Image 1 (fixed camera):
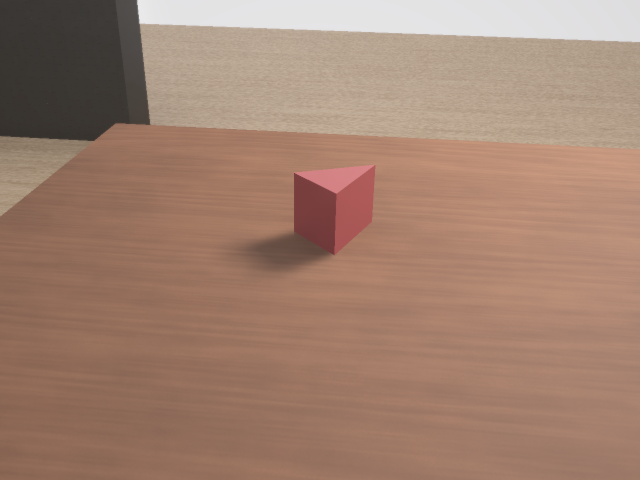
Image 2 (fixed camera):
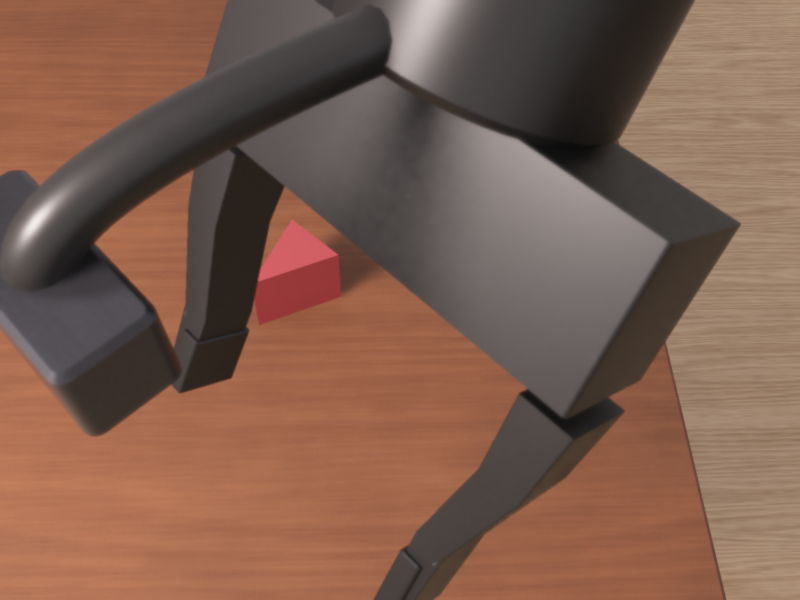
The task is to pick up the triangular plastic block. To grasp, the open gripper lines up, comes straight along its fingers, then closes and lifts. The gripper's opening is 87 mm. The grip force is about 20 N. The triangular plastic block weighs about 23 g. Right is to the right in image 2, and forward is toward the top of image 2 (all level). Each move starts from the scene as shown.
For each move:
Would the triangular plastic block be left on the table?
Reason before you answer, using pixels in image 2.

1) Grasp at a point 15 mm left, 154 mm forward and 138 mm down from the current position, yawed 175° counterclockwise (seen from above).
Open fingertips: [260, 276] and [359, 385]
Their height above the table: 13 mm
Way in: clear.
The fingers overlap it by 26 mm from their tips.
Width at the pads: 16 mm
Once gripped, the pads press on it about 20° from head-on.
Weight: about 23 g
Center of mass: [296, 273]
The pads can hold that.
Answer: No

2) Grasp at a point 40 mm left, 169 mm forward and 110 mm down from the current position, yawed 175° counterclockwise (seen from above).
Open fingertips: [208, 218] and [305, 326]
Their height above the table: 42 mm
Way in: clear.
Between the pads: nothing. They close 4 mm short of it.
Answer: Yes

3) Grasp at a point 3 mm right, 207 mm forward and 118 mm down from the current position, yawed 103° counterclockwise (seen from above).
Open fingertips: [295, 277] and [392, 174]
Their height above the table: 34 mm
Way in: a finger hits the triangular plastic block at [275, 267].
Answer: Yes
